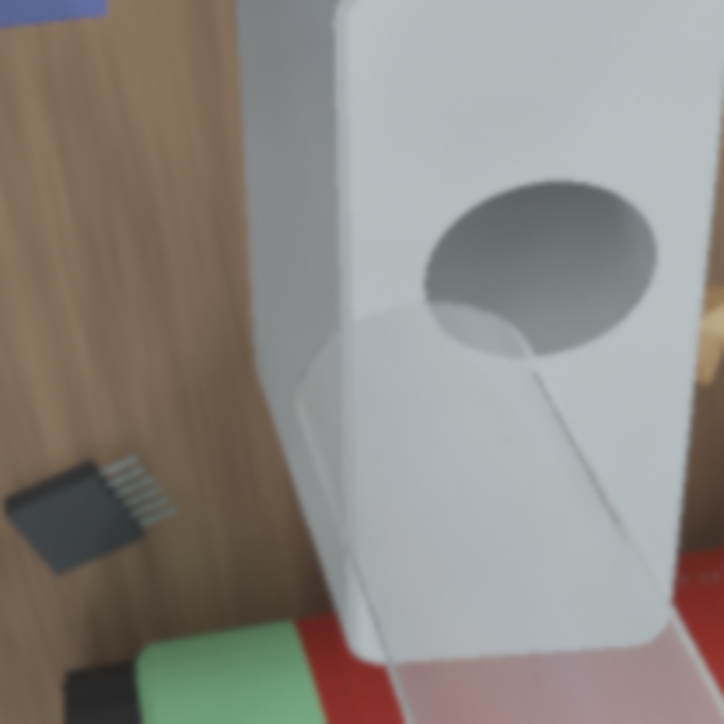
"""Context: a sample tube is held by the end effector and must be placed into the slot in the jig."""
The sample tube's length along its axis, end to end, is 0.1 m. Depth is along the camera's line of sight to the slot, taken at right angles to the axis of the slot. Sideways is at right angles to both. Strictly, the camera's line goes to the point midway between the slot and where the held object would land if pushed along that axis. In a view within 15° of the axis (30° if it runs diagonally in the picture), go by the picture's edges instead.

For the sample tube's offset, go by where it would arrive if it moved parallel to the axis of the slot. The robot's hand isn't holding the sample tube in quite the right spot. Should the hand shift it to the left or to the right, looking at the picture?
It should shift it to the right.

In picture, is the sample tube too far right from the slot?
No

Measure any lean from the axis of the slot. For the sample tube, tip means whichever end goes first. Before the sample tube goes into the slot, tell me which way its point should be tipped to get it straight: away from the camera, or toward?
Away

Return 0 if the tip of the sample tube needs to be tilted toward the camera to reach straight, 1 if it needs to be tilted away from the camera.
1
